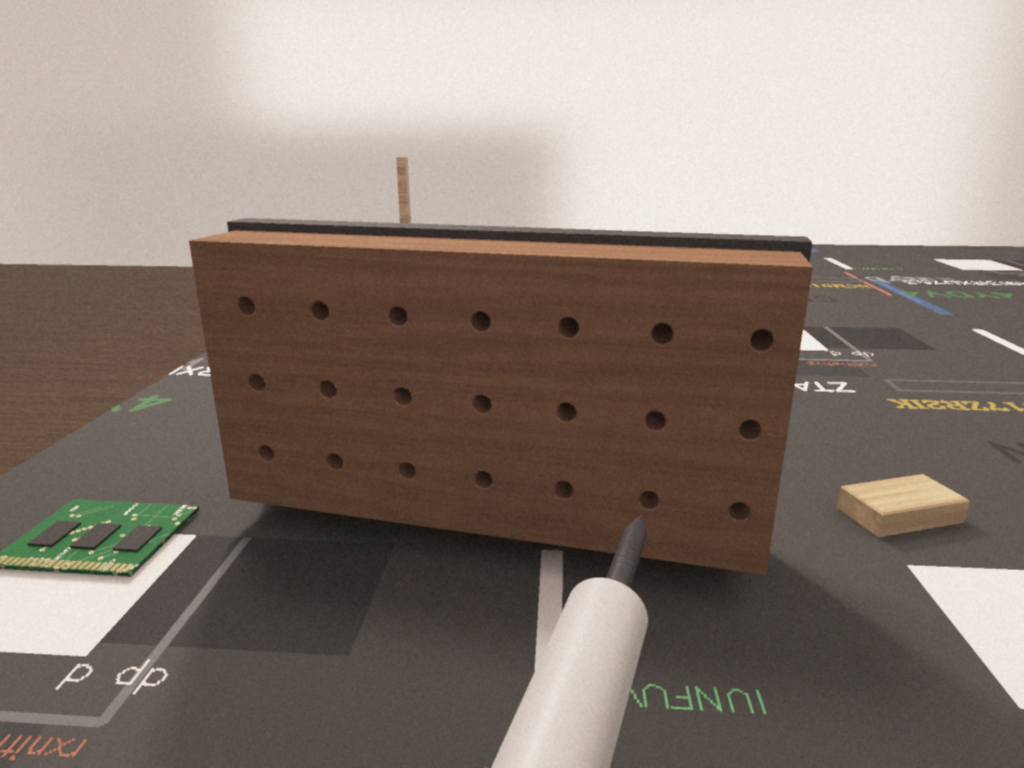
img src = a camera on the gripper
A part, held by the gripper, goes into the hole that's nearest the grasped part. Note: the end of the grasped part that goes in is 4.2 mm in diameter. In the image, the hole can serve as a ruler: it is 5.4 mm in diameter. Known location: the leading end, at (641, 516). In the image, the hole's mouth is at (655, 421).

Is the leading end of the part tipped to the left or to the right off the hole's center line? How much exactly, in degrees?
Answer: Right, 6°
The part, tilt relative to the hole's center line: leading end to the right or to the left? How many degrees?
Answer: Right, 6°
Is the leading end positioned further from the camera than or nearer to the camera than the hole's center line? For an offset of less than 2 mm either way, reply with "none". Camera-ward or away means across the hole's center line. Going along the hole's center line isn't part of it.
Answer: none
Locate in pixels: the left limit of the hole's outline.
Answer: (644, 419)
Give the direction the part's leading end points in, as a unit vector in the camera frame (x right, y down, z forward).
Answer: [0.34, -0.32, 0.88]
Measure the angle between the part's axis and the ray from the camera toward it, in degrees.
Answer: 31°
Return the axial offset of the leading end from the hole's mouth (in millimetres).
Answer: 50 mm
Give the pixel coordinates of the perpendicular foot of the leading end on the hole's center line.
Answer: (641, 519)
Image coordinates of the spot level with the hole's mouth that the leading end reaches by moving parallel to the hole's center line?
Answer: (655, 419)
